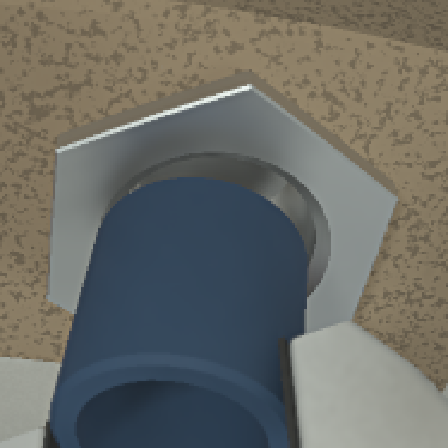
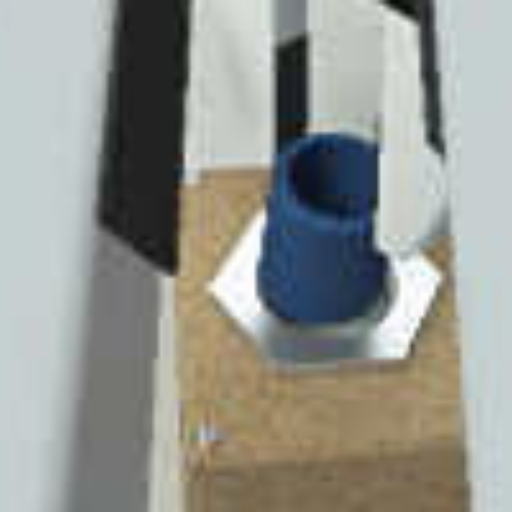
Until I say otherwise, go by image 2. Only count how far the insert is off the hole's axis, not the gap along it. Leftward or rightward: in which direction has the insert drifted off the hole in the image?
Leftward

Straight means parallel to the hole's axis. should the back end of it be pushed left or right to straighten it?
left

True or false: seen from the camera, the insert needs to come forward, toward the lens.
False

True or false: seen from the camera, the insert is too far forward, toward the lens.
True

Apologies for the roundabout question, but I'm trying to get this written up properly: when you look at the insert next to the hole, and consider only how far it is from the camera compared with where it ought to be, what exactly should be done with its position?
Move it farther from the camera

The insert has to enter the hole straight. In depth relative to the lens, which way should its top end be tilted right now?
Away from the lens
